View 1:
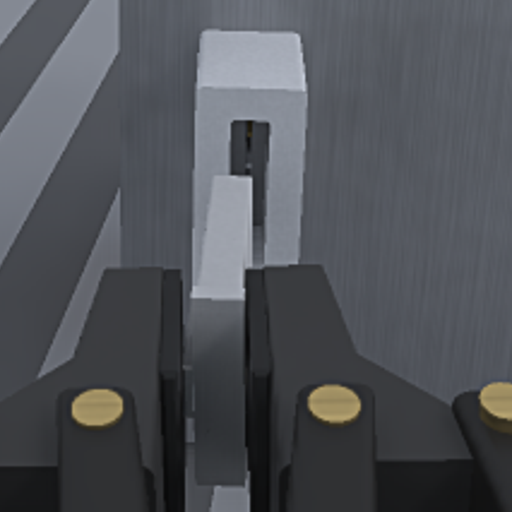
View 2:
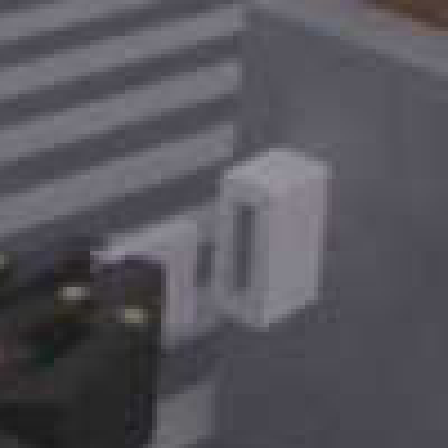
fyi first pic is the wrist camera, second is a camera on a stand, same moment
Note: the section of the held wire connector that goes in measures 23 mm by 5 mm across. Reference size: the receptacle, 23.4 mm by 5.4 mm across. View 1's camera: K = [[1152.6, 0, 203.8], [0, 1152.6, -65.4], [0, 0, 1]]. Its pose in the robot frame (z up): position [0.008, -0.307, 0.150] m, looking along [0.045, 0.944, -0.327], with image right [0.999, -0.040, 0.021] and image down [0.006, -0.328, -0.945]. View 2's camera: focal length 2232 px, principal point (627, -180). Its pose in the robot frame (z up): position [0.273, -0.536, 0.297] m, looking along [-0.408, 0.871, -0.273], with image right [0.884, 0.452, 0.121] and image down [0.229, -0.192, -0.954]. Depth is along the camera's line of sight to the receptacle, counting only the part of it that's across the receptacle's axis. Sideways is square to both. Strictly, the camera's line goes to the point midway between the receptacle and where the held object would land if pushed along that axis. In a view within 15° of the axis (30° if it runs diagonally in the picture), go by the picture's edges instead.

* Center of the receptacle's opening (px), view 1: (247, 195)
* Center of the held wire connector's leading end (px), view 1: (233, 253)
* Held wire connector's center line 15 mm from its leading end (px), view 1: (225, 330)
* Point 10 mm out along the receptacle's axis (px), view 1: (248, 236)
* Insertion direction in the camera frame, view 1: [0.03, -0.33, 0.94]
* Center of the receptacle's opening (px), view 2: (241, 251)
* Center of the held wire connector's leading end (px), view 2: (188, 269)
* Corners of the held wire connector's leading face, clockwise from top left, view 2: (181, 216), (198, 223), (194, 322), (177, 314)
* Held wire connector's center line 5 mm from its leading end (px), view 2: (171, 277)
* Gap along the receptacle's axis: 15.0 mm
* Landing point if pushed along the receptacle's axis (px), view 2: (234, 246)
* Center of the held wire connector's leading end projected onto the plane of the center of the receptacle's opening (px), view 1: (233, 190)

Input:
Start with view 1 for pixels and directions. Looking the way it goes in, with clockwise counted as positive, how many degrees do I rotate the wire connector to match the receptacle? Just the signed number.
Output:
+2

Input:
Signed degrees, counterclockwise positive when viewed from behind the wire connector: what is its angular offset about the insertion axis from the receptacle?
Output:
+2

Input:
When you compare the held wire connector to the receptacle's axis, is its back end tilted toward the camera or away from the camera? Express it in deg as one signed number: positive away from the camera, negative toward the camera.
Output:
0

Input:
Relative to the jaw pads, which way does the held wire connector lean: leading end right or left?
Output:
Right

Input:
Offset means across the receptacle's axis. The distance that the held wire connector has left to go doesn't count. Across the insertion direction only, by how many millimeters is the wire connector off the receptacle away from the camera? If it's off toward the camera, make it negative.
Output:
-0.7 mm

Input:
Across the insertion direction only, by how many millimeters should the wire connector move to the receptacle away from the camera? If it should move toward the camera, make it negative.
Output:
+0.7 mm

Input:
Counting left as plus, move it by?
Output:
-2.0 mm

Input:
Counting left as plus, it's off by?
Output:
2.0 mm

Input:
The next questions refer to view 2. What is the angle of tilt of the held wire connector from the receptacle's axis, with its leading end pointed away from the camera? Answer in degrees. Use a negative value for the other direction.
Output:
-2
